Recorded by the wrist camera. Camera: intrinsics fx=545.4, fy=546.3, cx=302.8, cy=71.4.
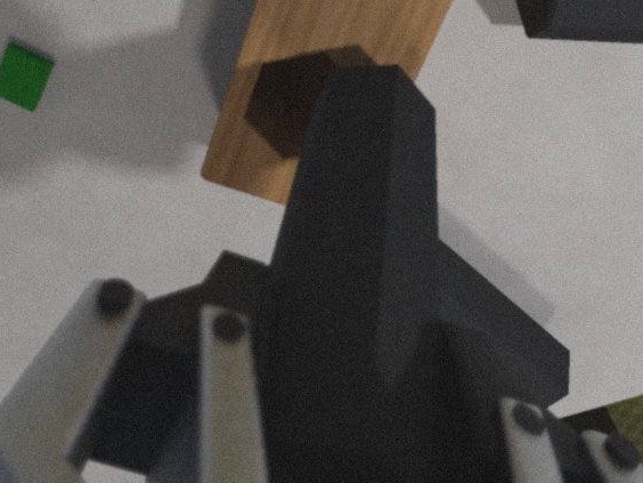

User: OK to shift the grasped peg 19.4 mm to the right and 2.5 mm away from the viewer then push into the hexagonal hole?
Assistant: No. That move goes the wrong way. Swing the grasped peg's rear end 10° to the right and 12° toward the viewer, pivoting on its tip. Move the grasped peg 19.4 mm to the left and 2.5 mm away from the viewer. Then push it straight in.
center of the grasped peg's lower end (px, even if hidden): [372, 108]
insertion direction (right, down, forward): [0.03, -0.35, 0.93]
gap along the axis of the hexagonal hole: 8.9 mm
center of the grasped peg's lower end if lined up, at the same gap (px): [302, 121]
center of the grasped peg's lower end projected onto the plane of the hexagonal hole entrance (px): [369, 95]
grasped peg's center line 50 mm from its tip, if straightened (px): [396, 219]
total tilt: 16°
